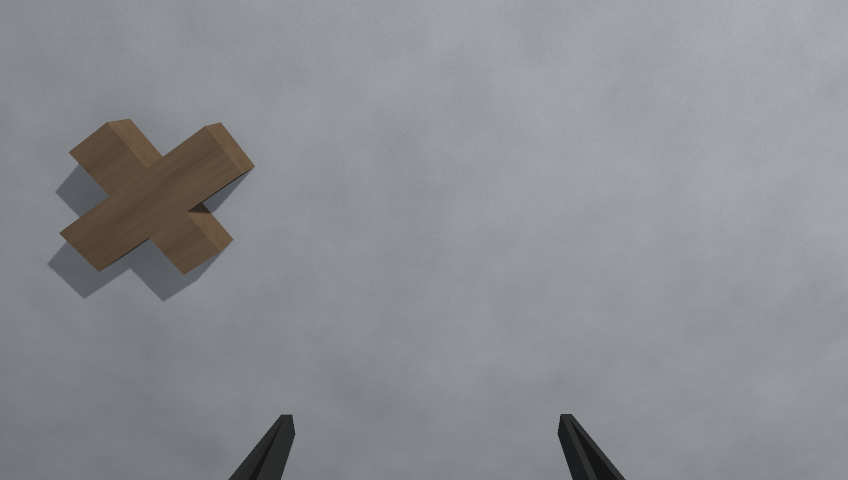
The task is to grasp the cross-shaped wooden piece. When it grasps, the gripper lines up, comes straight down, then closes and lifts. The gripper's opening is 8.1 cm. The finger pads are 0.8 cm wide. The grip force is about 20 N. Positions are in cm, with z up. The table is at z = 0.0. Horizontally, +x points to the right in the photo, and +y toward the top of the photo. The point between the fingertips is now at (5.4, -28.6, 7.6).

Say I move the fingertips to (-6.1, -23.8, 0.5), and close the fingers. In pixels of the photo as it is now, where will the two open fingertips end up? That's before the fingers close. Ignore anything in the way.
(57, 205) and (249, 205)

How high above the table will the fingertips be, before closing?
0.5 cm

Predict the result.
It's held firmly, and lifts cleanly.

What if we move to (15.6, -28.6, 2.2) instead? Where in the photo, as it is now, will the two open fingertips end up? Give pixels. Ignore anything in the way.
(569, 324) and (760, 324)

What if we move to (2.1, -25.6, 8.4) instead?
(146, 360) and (456, 360)
